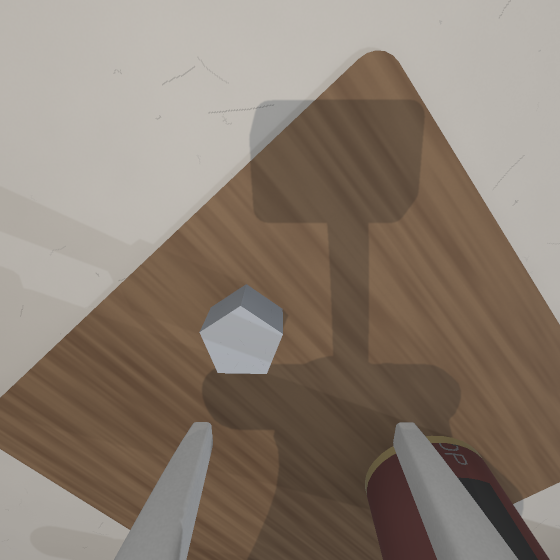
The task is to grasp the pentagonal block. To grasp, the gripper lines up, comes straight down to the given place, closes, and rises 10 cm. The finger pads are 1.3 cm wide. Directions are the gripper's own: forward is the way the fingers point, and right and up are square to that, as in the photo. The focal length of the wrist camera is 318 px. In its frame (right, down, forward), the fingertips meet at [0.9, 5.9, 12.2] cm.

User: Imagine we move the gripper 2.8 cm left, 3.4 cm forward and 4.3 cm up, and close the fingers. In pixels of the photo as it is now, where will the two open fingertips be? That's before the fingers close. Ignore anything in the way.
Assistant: [156, 295] and [317, 295]

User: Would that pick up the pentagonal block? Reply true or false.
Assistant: false

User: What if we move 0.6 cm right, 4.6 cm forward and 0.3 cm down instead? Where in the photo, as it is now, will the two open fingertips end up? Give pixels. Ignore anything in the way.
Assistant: [241, 365] and [375, 365]

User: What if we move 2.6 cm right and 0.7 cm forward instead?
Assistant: [279, 420] and [453, 420]

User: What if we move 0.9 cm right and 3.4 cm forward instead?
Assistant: [244, 376] and [389, 376]
